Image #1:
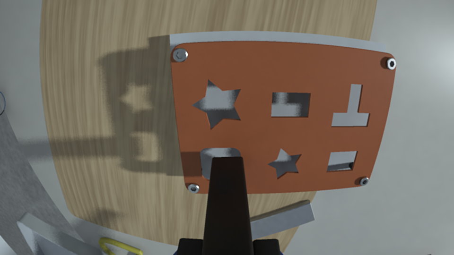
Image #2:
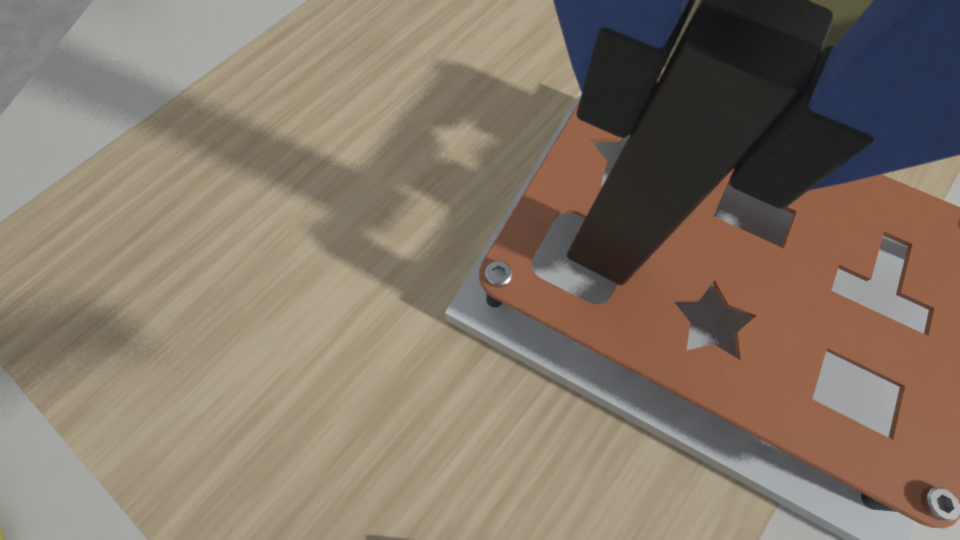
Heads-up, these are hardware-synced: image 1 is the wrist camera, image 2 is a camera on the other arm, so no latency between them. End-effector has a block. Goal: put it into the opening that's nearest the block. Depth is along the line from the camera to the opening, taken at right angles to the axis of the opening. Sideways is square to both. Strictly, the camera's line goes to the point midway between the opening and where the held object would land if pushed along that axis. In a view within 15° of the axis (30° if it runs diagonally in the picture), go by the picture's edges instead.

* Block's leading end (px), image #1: (227, 169)
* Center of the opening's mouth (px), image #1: (220, 165)
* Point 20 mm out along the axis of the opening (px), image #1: (218, 188)
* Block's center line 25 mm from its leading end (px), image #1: (227, 201)
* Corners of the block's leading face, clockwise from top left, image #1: (211, 156), (243, 156), (242, 181), (213, 181)
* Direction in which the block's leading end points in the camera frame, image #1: [-0.01, -0.39, 0.92]
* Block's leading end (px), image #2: (606, 246)
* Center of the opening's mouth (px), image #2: (582, 255)
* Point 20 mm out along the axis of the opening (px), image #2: (601, 219)
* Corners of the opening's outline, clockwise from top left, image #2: (562, 204), (638, 240), (604, 310), (525, 270)
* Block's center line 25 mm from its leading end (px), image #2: (642, 195)
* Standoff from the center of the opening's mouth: 6.5 mm
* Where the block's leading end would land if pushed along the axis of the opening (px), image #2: (600, 257)
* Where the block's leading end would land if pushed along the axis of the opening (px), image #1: (228, 162)

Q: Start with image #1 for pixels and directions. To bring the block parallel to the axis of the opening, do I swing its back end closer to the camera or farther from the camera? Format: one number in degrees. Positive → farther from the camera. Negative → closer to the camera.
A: 1

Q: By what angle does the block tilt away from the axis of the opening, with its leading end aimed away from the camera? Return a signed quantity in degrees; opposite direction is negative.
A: 1

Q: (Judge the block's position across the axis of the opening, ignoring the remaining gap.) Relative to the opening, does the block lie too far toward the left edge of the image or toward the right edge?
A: It lies too far toward the right edge.

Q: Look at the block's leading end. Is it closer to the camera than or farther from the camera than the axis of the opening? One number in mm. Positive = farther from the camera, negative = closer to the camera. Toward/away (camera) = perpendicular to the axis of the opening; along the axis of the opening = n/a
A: -2.2

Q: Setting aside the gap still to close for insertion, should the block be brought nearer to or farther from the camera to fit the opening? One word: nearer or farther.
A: farther

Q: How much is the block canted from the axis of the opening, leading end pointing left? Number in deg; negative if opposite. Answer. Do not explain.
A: 2

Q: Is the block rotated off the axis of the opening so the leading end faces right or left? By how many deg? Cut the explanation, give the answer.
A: 2° left
